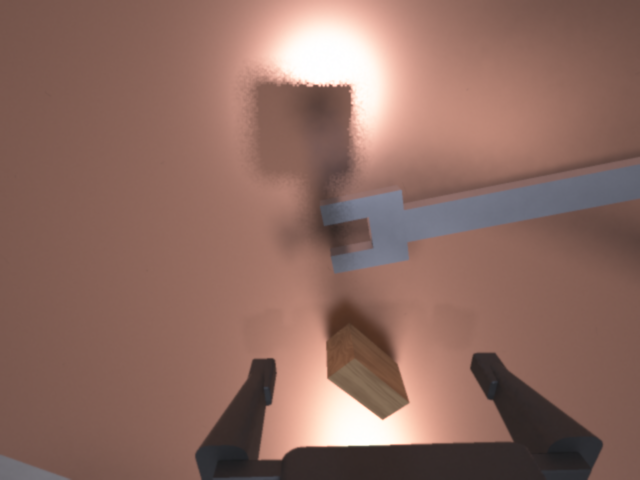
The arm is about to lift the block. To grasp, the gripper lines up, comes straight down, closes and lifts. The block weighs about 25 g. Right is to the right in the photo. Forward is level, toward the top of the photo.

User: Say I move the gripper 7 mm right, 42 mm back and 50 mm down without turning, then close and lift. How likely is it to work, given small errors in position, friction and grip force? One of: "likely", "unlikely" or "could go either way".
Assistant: likely

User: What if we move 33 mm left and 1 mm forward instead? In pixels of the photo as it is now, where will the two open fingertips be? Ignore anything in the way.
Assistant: (206, 364) and (401, 359)

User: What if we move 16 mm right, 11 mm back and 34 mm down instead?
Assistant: (312, 336) and (468, 332)

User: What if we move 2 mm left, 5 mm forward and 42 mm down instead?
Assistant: (281, 305) and (437, 300)

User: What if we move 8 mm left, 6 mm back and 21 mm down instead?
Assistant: (267, 345) and (436, 340)

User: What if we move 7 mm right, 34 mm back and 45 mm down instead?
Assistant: (298, 353) and (440, 349)

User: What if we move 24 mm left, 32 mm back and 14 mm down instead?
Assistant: (238, 390) and (404, 386)
